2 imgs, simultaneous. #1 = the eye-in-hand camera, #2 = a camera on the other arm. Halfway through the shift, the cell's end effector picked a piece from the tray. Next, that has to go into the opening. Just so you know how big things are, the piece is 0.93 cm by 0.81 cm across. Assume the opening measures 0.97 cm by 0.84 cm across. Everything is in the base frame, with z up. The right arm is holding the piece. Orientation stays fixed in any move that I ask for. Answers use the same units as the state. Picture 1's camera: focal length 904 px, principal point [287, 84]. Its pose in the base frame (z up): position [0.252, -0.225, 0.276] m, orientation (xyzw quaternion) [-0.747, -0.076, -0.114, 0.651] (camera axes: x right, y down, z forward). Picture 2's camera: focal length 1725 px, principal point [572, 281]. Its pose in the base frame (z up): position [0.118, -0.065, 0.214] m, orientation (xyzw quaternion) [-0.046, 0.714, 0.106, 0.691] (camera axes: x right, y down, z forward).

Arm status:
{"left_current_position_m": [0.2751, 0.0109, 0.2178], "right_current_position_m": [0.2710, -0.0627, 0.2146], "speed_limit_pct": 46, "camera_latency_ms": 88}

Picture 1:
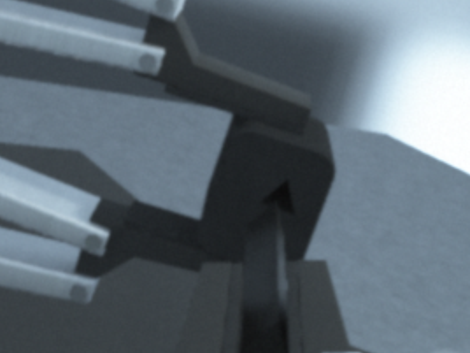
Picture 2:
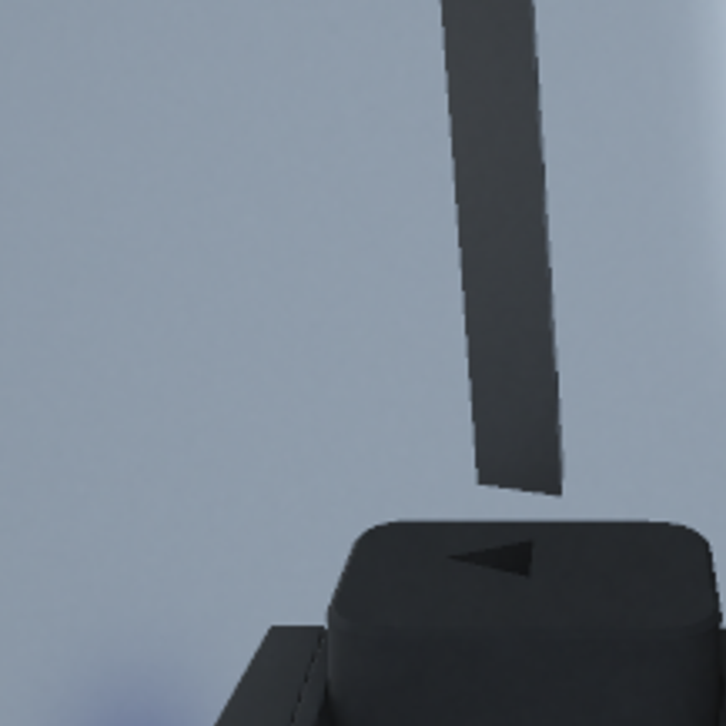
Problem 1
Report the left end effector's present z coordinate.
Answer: 0.2178
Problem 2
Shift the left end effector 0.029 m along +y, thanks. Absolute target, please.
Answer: [0.2751, 0.0399, 0.2178]
